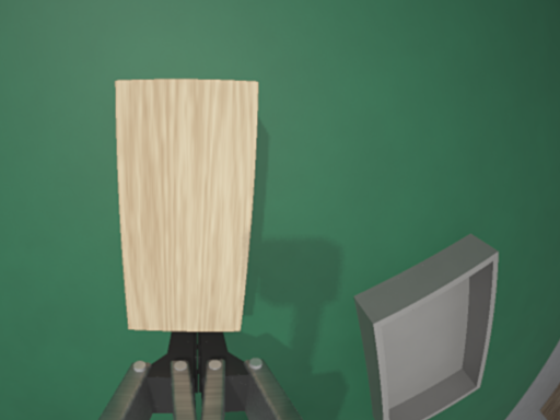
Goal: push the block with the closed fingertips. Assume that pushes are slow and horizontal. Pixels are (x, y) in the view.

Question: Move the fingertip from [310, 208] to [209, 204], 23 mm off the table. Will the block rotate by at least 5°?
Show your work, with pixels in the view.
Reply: In the view, it goes mostly left.
The center of mass is at [186, 202].
The push's line passes through the center of mass.
Pushing left, through the center of mass, slides it with almost no turn.
Answer: No
